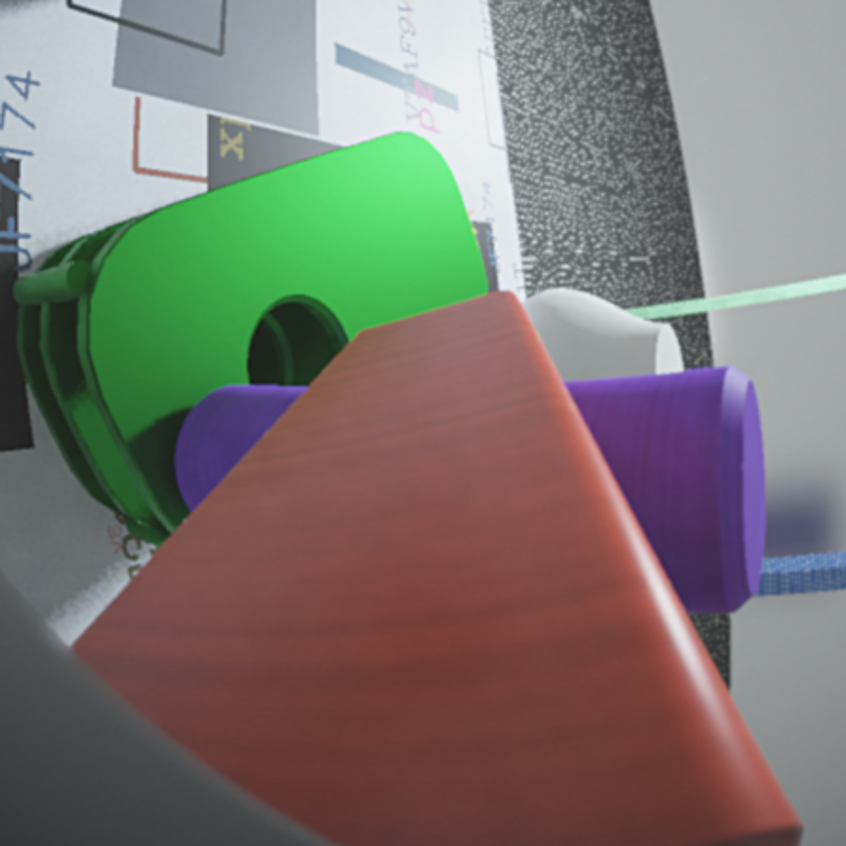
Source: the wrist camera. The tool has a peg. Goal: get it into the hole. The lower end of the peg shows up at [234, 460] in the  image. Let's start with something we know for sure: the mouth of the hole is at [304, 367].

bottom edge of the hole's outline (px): [302, 435]
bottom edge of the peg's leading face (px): [234, 523]
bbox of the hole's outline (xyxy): [251, 300, 349, 434]
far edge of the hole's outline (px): [349, 374]
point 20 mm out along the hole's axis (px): [396, 365]
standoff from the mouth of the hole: 2 mm
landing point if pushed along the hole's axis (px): [228, 458]
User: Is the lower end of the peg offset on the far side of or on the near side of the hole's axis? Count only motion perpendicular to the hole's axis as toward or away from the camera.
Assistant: near side
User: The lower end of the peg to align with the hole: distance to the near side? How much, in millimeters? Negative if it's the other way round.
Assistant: -15
